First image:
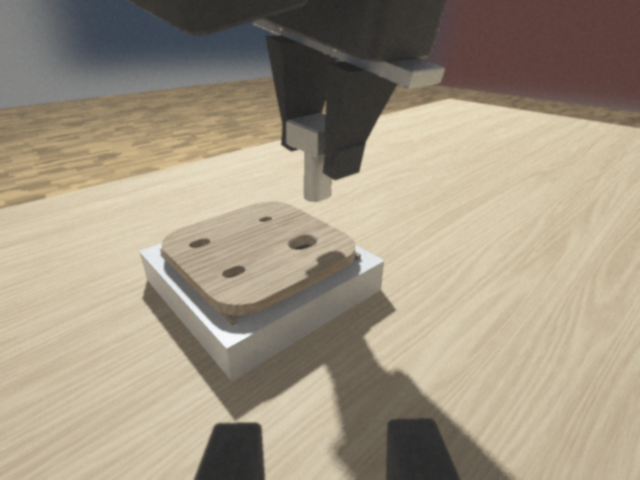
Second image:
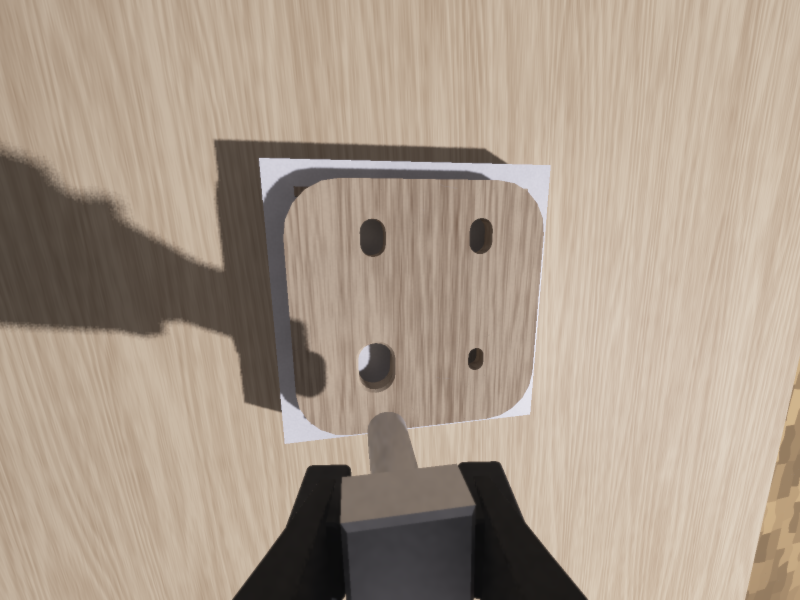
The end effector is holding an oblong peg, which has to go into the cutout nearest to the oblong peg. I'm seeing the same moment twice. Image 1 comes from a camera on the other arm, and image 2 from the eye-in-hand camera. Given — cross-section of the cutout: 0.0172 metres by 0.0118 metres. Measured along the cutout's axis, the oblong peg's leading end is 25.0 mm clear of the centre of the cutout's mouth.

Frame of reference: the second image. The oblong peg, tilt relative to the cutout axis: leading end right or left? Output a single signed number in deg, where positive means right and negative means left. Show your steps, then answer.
Leading end at (387, 438)
30 mm back along its center line: (402, 524)
If it were straight, that would be at (410, 526)
The difference has a component of 6.9 px left
At about 5.04 px/mm, that's 6.9 / 5.04 = 1.4 mm
Its rear end leans asin(1.4 / 30) = 3° that way, so its leading end points right
=> 3
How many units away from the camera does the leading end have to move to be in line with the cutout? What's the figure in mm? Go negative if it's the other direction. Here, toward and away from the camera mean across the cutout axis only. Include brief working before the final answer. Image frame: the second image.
The second image: leading end at (387, 438), cutout at (376, 367)
The first image: leading end at (317, 196), cutout at (302, 242)
Let g be the gap along the axis, d the offset away from the second image's camera, and s the offset to the right in the second image
s ≈ -2.6 mm
In the second image it looks 19.8 mm out along the axis: 0.41 g + 0.91 d + 0.02 s = 19.8
In the first image it looks 24.9 mm out along the axis: 0.86 g + 0.4 d + 0.31 s = 24.9
Solving: g = 25.0 mm, d = 10.6 mm
=> -10.6
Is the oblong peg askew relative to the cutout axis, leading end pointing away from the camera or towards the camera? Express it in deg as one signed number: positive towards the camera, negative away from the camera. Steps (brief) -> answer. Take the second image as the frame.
If it were straight, the oblong peg would be seen about 35° from end-on
It's seen about 33° from end-on
Its rear end leans 35 - 33 = 2° towards the camera, so its leading end points away from the camera
=> -2
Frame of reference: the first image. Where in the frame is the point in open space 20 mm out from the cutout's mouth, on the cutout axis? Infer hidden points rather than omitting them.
(302, 209)
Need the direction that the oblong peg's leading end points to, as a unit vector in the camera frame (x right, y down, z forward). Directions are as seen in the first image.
[-0.02, 0.83, 0.55]
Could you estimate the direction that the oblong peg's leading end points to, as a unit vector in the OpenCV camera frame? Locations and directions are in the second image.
[-0.14, -0.20, 0.97]
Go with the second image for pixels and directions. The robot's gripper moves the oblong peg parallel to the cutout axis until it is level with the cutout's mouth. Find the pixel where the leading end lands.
(376, 396)
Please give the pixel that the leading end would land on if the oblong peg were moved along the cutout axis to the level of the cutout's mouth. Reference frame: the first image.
(317, 235)
